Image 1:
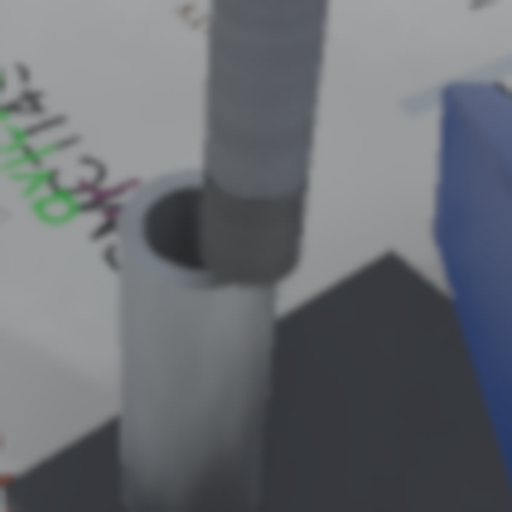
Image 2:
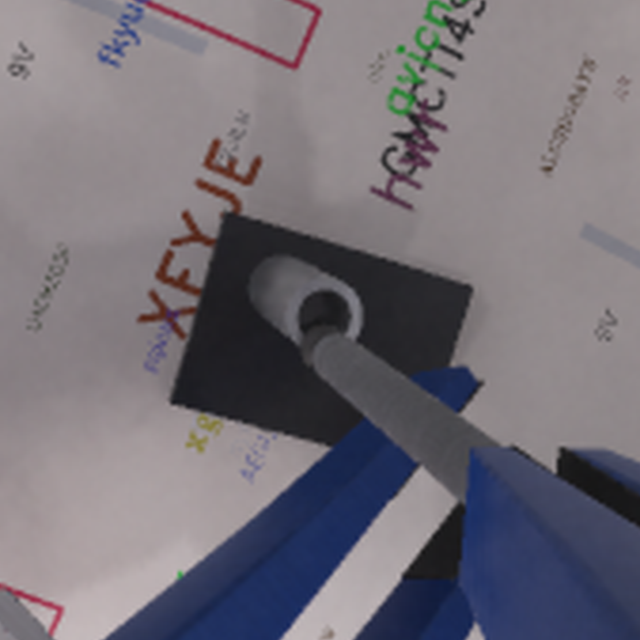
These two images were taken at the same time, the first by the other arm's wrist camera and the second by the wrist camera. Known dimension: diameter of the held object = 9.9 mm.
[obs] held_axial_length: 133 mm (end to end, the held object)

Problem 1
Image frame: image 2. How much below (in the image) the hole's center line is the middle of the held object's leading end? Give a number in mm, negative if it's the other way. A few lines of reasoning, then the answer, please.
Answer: Leading end at (322, 346), hole at (324, 317)
Gap along the axis ≈ 0.2 mm
Pushed straight in, it lands at (321, 346)
Its miss has a component of 29.6 px down in the image
Scale that way ≈ 4.62 px/mm
Offset = 29.6 / 4.62 = 6.4 mm
So: +6.4
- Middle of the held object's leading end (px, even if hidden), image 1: (249, 257)
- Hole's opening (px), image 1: (199, 227)
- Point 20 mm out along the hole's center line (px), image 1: (205, 77)
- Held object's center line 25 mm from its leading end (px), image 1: (264, 63)
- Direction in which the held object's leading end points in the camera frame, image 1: [0.03, 0.71, 0.70]
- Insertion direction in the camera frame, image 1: [0.04, 0.71, 0.70]
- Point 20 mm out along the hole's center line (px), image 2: (347, 332)
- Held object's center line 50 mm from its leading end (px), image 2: (383, 395)
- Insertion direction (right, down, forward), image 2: [-0.04, -0.30, 0.95]
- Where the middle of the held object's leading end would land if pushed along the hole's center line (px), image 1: (249, 258)

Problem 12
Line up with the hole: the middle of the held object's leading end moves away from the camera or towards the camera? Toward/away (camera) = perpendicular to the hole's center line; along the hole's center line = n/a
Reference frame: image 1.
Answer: Away

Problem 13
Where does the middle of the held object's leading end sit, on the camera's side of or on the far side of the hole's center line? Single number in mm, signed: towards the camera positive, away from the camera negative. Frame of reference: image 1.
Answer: +3.8
